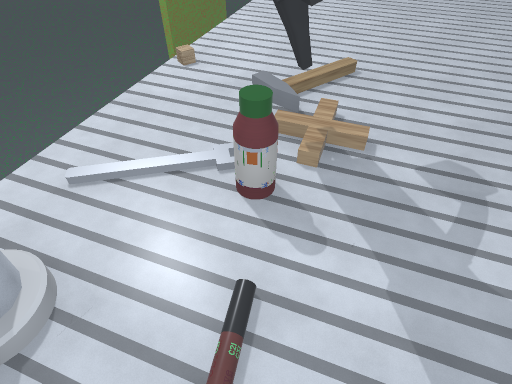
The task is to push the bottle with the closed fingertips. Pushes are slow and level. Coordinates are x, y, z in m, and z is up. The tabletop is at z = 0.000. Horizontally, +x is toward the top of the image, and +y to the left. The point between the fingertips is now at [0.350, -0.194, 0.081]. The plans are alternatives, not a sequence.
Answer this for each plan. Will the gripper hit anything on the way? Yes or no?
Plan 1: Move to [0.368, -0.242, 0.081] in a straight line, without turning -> No
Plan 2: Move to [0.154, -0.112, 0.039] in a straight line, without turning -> Yes
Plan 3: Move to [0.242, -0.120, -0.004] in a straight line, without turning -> Yes
